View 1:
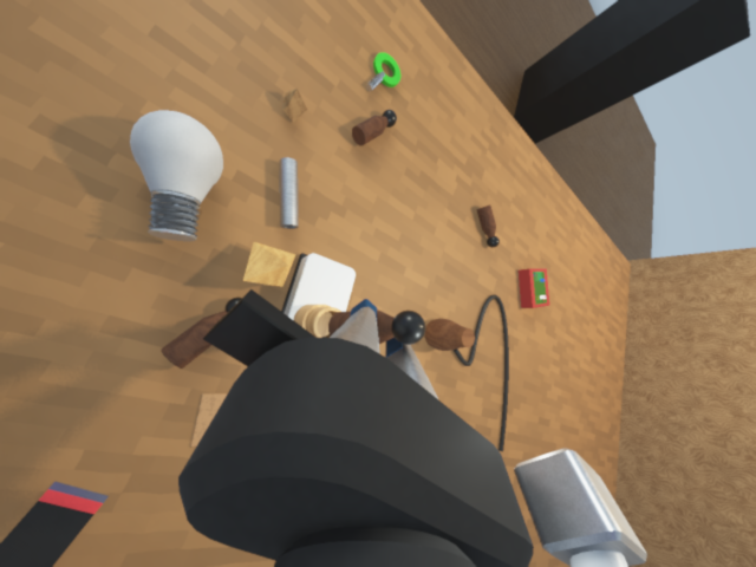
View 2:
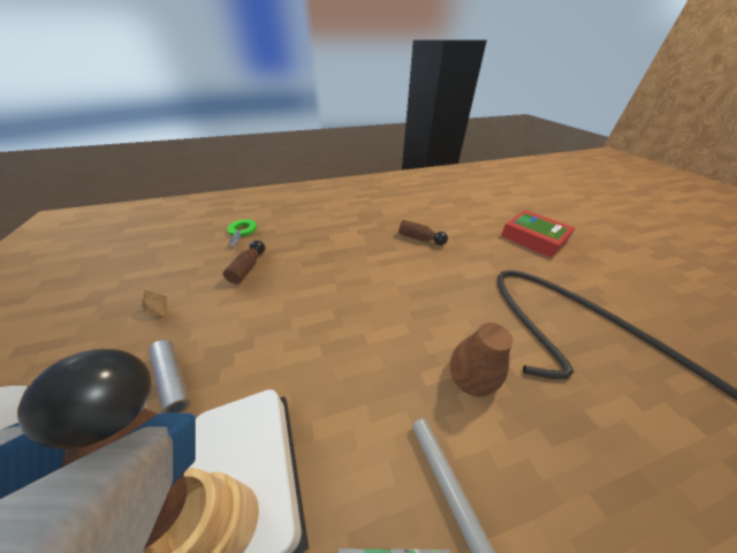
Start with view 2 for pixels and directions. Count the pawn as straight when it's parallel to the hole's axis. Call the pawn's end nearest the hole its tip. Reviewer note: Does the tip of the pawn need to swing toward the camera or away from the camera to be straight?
The tip needs to swing 11° toward the camera.

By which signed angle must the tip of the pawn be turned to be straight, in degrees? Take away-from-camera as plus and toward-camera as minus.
-11°

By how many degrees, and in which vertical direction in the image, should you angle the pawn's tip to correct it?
15° up

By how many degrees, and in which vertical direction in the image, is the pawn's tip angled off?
15° down

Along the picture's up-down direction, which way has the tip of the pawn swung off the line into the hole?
Downward
